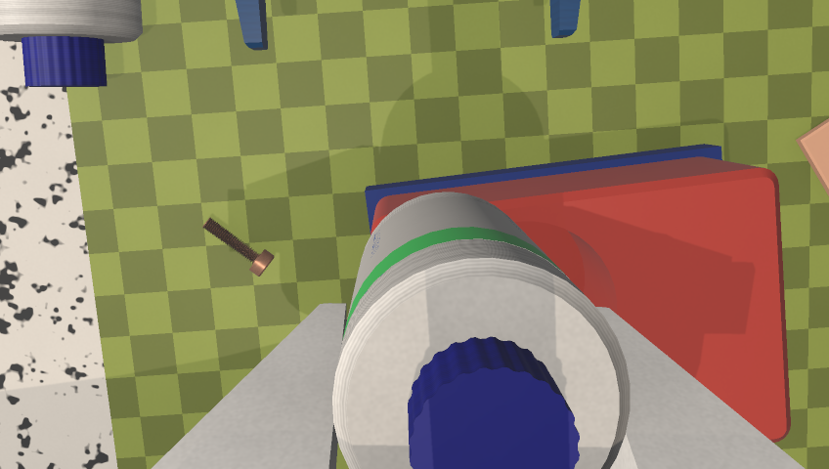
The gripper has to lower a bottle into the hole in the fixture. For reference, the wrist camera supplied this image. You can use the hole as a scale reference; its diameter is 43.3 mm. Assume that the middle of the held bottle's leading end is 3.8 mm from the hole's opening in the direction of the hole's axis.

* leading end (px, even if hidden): [446, 276]
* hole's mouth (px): [525, 312]
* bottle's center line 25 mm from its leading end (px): [453, 304]
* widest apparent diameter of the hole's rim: 185 px
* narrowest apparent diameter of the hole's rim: 177 px
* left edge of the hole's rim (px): [432, 313]
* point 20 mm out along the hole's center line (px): [540, 337]
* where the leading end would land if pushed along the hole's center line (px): [445, 273]
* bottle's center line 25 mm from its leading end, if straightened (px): [453, 304]
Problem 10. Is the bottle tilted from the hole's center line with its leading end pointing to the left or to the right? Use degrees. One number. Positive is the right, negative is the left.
0
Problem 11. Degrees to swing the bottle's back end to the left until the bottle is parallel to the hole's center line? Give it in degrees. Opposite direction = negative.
0
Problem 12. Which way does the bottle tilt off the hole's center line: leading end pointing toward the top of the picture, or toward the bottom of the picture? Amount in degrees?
0 degrees
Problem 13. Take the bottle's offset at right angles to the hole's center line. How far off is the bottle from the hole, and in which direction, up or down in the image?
9.5 mm up
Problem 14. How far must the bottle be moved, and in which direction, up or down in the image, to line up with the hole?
9.5 mm down
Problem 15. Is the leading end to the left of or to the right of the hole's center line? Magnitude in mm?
18.8 mm left
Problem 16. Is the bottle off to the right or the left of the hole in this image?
The left
